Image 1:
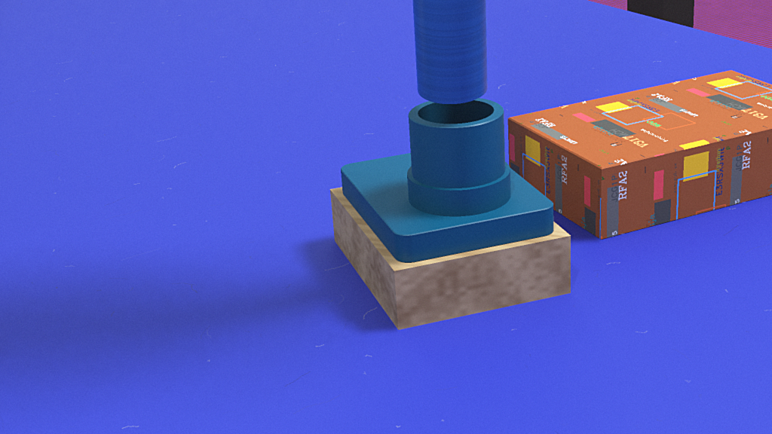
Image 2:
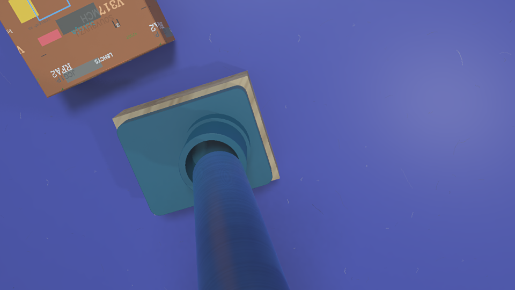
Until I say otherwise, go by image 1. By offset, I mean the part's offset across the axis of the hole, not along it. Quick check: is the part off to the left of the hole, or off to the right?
It's off to the left.
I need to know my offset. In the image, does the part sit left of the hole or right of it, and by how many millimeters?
Left of it, 0.9 mm
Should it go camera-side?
No.
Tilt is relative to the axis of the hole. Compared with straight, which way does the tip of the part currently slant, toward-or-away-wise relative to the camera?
Away from the camera
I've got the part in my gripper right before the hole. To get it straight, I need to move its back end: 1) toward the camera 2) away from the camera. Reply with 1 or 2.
2
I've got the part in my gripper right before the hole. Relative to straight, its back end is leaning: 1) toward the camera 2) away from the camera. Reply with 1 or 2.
1
